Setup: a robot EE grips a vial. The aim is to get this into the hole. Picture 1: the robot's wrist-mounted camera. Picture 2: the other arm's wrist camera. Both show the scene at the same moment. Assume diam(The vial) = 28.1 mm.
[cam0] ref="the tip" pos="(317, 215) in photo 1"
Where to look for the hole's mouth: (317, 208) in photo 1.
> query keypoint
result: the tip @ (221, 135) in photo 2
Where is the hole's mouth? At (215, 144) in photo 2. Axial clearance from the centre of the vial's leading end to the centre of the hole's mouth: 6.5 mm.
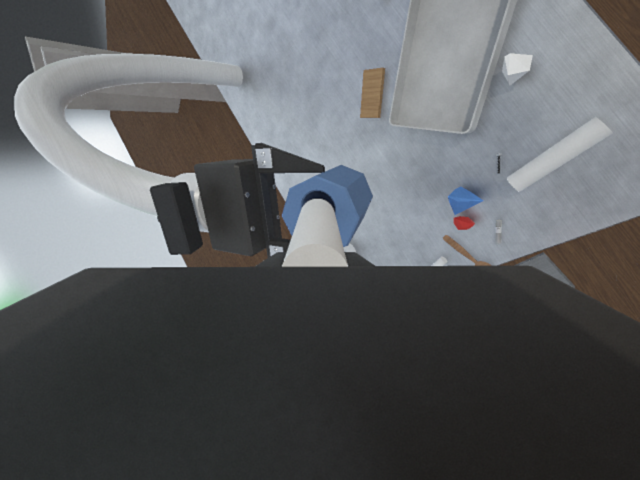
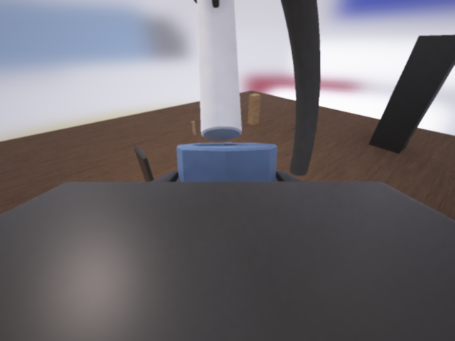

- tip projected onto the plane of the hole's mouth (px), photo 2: (221, 144)
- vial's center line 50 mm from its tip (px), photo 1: (316, 233)
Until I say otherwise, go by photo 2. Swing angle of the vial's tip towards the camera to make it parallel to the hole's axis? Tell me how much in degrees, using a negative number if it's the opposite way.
-18
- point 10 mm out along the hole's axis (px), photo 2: (214, 129)
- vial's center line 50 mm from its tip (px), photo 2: (218, 68)
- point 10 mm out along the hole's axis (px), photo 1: (313, 211)
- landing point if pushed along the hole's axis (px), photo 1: (320, 213)
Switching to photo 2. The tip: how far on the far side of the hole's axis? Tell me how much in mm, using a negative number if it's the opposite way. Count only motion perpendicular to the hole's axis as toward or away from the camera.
1.3
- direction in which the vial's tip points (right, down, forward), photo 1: [0.00, -0.31, 0.95]
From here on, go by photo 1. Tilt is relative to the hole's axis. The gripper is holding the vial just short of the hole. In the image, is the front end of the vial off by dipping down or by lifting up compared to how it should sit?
down
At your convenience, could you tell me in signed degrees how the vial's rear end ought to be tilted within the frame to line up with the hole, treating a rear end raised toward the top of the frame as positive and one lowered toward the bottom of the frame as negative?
-4°
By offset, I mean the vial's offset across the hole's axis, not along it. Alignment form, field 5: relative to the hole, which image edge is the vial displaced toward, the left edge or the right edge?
Right edge
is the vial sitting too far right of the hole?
yes
